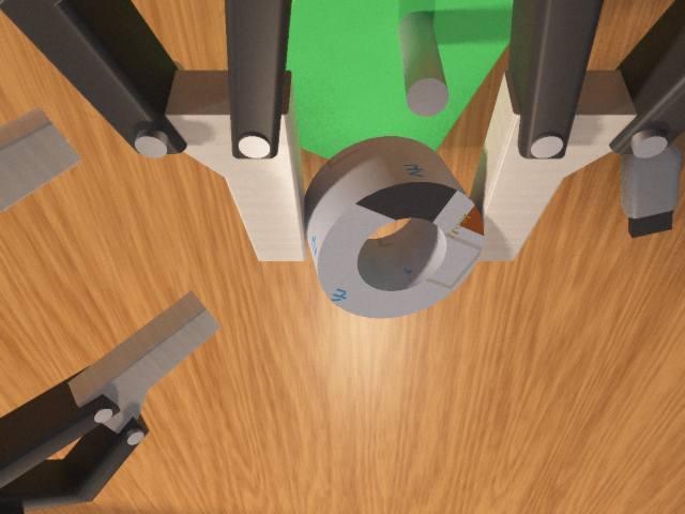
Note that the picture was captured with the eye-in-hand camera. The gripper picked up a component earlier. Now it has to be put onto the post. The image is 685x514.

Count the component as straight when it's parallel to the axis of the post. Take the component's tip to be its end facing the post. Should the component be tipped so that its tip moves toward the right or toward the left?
Its tip should move toward the right.
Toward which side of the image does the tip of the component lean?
Left
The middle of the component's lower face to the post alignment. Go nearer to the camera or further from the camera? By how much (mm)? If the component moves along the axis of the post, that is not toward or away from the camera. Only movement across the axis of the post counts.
0.9 mm nearer
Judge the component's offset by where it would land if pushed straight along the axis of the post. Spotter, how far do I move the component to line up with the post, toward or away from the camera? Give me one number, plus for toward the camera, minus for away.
+0.9 mm
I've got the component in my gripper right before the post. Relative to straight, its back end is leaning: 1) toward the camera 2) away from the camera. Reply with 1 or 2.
1
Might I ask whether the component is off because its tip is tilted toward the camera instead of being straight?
No
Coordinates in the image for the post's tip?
(427, 98)
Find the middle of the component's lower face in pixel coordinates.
(378, 205)
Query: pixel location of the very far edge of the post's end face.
(428, 116)
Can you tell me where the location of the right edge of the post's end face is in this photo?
(448, 95)
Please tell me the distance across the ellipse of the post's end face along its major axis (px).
43
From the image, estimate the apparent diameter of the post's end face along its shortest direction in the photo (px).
38
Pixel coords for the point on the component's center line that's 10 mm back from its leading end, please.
(392, 234)
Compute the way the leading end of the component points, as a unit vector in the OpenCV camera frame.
[-0.23, -0.62, 0.75]
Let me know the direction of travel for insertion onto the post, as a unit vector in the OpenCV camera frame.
[0.01, -0.69, 0.72]
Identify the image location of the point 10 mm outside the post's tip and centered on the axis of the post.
(431, 118)
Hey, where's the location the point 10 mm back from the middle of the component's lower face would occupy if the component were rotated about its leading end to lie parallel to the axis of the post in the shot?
(379, 238)
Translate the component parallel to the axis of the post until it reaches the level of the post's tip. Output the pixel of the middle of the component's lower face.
(374, 108)
